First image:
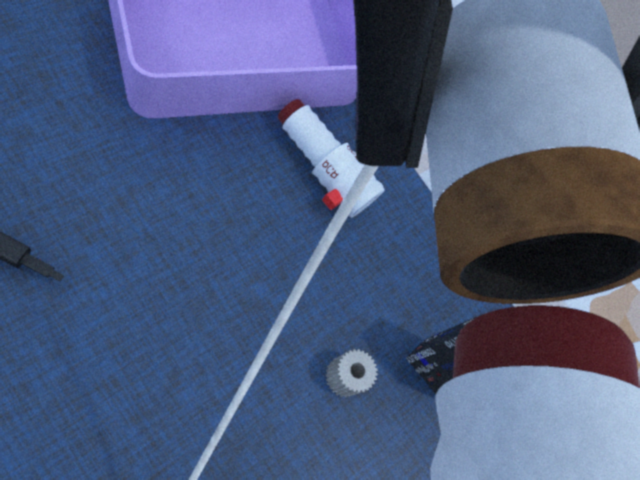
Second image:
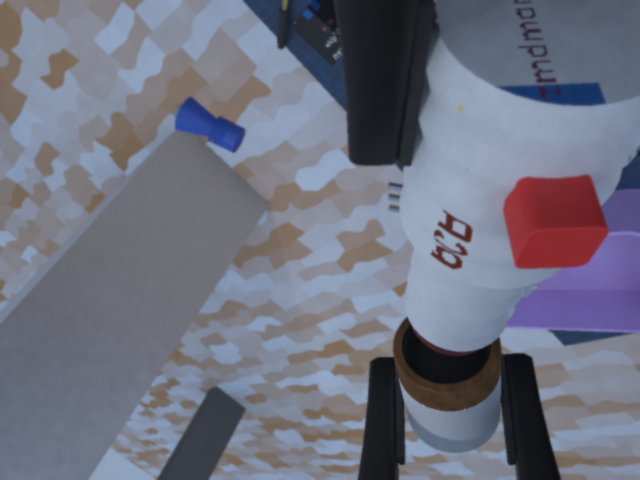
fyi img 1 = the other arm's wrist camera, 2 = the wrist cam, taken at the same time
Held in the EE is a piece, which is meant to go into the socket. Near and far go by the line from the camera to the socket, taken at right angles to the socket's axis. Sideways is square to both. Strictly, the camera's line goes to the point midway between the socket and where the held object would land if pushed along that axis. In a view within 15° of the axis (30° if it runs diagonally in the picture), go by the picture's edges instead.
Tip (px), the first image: (540, 344)
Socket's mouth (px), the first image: (549, 270)
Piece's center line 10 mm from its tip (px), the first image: (543, 438)
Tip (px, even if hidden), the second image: (451, 317)
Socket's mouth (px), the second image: (445, 344)
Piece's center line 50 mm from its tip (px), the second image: (503, 169)
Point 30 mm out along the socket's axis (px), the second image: (435, 257)
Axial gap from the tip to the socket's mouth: 7.7 mm
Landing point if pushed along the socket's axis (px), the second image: (453, 337)
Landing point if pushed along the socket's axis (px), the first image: (529, 276)

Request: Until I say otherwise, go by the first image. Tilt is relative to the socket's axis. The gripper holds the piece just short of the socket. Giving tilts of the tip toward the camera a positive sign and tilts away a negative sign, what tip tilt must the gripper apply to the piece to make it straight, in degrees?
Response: +13°

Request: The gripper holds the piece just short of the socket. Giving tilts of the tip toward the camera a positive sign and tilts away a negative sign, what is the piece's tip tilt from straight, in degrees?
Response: -13°

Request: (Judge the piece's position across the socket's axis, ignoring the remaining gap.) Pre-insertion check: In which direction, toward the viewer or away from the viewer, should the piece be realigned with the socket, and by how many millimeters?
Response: Toward the viewer, 1.0 mm

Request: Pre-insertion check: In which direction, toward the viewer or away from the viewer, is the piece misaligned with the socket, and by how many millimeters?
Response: Away from the viewer, 1.0 mm

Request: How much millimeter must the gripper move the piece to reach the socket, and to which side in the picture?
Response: 2.2 mm to the right

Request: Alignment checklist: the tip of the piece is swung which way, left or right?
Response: right

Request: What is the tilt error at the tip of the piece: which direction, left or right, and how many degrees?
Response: Right, 7°
